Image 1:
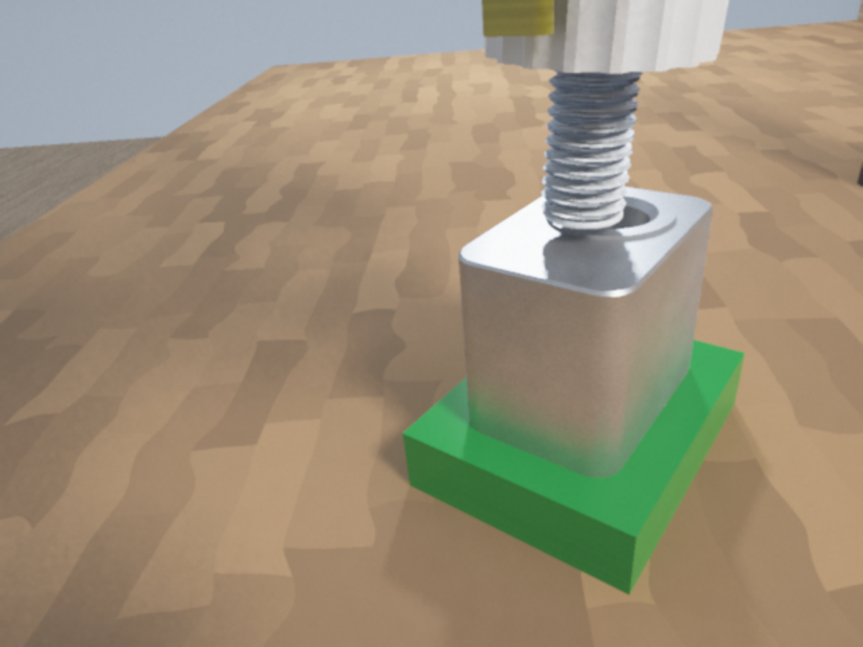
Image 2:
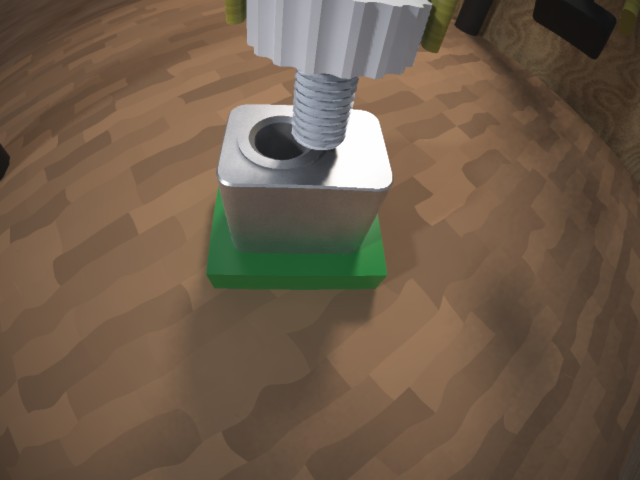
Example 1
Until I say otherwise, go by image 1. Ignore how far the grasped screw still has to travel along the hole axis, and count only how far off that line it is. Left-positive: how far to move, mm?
-6.6 mm

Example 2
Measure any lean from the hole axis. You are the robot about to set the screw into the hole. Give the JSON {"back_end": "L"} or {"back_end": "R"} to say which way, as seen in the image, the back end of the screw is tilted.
{"back_end": "R"}

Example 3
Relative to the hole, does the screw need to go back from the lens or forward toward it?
Back from the lens, 11.5 mm.

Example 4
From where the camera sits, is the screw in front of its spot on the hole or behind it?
in front
